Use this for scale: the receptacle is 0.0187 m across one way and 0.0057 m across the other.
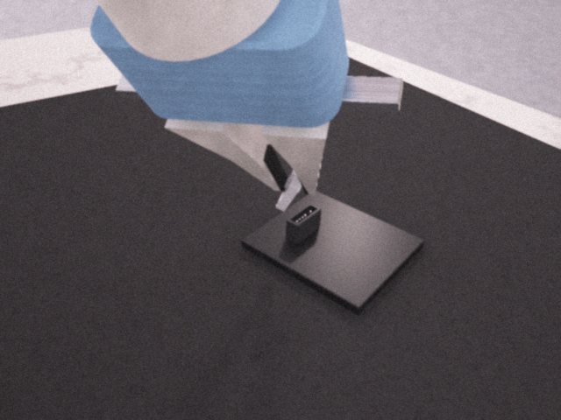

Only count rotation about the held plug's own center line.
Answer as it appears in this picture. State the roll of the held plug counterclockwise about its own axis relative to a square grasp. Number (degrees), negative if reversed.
-3
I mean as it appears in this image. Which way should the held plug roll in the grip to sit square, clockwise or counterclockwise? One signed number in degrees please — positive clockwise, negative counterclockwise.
-3
